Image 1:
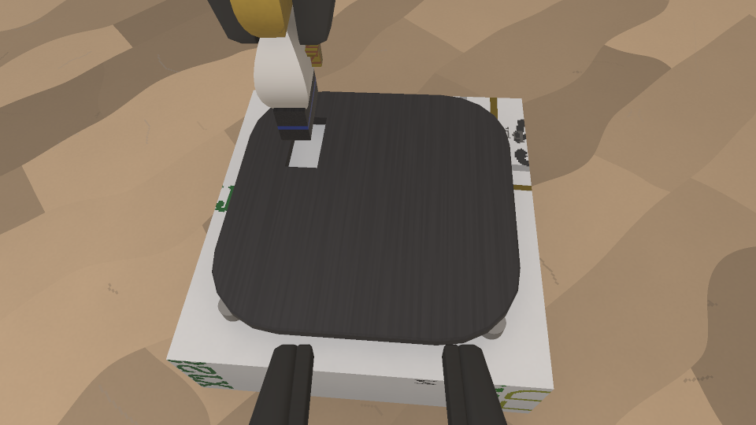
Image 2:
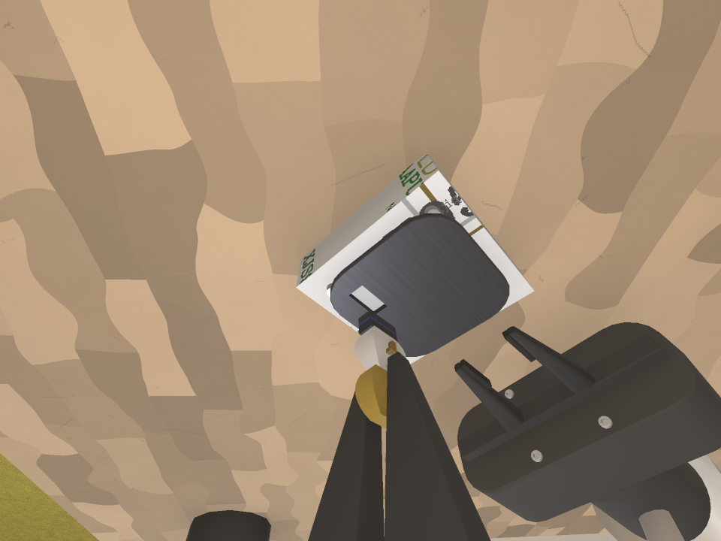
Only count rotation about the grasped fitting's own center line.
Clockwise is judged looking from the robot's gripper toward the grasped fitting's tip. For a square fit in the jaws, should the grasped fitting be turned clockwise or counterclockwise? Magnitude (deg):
3 degrees clockwise

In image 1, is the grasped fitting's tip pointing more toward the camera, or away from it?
away
